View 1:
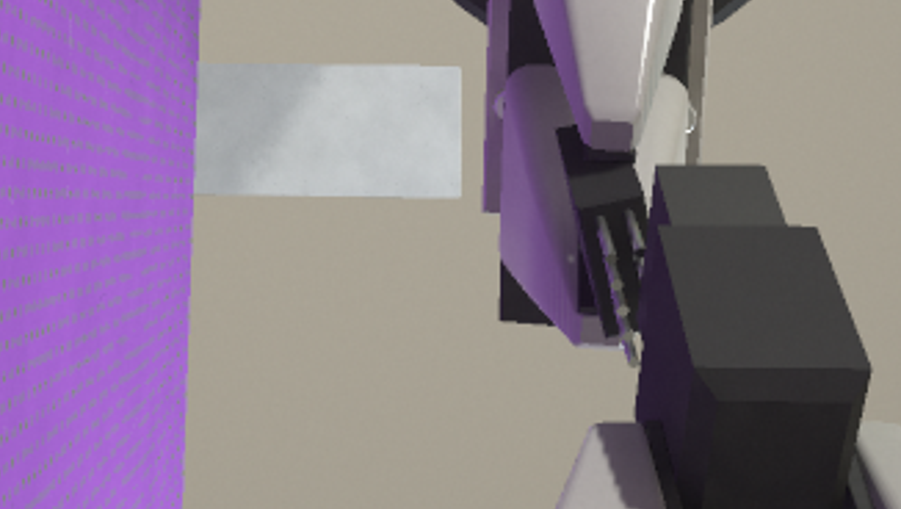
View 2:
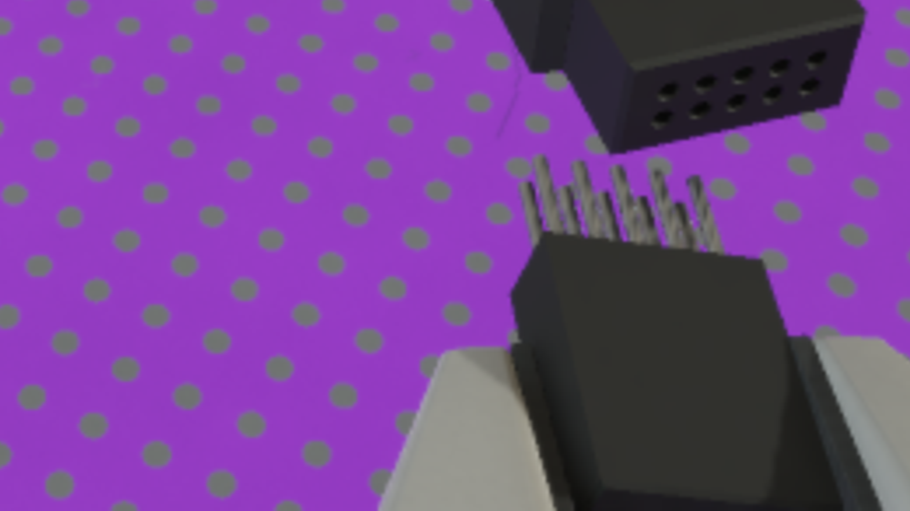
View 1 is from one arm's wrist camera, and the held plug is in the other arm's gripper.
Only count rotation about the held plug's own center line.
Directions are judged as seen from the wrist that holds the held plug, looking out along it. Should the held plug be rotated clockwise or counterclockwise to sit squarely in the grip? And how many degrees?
14 degrees counterclockwise

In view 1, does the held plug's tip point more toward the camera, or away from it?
Toward
